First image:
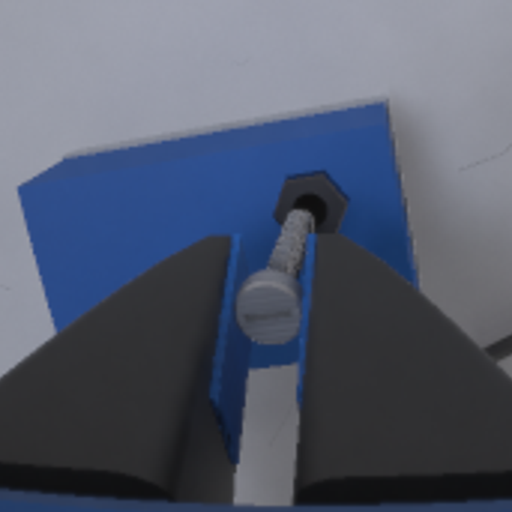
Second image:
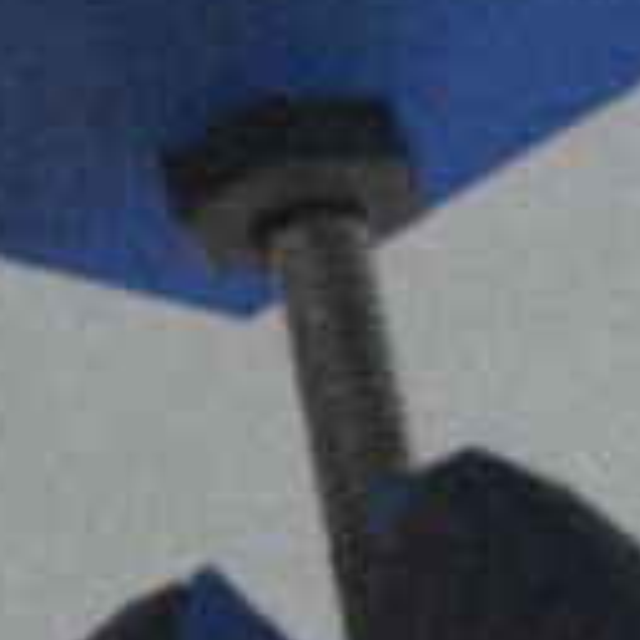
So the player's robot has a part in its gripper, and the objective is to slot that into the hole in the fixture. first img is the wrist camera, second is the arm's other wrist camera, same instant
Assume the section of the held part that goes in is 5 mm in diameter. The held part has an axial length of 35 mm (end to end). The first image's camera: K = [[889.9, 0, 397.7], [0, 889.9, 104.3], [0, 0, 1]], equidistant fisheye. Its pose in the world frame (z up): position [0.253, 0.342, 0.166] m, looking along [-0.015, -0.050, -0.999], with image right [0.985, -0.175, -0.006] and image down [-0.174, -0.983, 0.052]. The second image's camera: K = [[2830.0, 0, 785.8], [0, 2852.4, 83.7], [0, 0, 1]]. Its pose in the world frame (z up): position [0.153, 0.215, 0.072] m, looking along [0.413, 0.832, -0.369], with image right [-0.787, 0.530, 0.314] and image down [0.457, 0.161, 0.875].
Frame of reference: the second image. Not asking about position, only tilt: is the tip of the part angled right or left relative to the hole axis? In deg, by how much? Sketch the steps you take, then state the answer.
Tip at (320, 239)
10 mm back along its center line: (356, 421)
If it were straight, that would be at (360, 428)
The difference has a component of 2.8 px left
At about 21.64 px/mm, that's 2.8 / 21.64 = 0.1 mm
Its rear end leans asin(0.1 / 10) = 1° that way, so its tip points right
Answer: 1° right
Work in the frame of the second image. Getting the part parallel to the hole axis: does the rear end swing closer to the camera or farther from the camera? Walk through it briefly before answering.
If it were straight, the part would be seen about 64° from end-on
It's seen about 59° from end-on
Its rear end leans 64 - 59 = 5° closer to the camera, so its tip points farther from the camera
Answer: farther
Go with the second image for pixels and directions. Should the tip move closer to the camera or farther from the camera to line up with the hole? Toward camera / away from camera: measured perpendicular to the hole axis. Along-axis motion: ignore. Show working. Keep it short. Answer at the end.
The second image: tip at (320, 239), hole at (305, 225)
The first image: tip at (300, 222), hole at (309, 210)
Let g be the gap along the axis, d the offset away from the second image's camera, and s the offset to the right in the second image
s ≈ 0.5 mm
In the second image it looks 0.8 mm out along the axis: 0.9 g + 0.44 d = 0.8
In the first image it looks 2.4 mm out along the axis: 0.28 g - 0.95 d - 0.16 s = 2.4
Solving: g = 1.9 mm, d = -2.1 mm
Answer: farther
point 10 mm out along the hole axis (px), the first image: (304, 227)
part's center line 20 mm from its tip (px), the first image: (283, 270)
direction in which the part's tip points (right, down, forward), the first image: [0.02, -0.22, 0.97]
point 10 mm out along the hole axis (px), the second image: (344, 409)
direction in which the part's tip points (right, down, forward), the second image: [-0.25, -0.81, 0.52]
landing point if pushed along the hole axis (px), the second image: (312, 204)
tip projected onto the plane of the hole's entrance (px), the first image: (301, 219)
